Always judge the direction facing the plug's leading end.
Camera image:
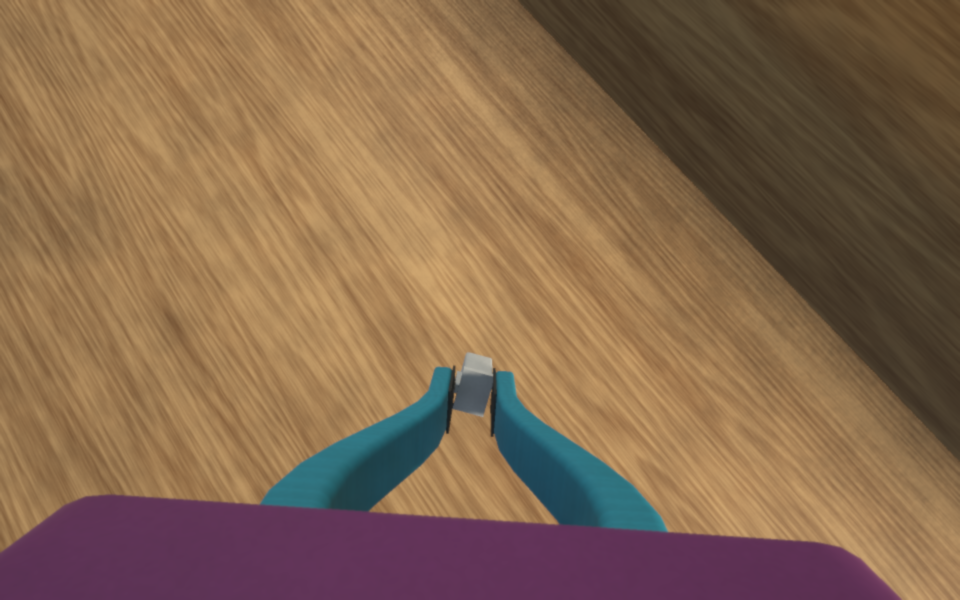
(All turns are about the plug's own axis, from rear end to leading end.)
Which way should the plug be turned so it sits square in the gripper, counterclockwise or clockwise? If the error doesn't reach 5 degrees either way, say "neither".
Clockwise

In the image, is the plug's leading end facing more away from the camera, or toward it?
Away
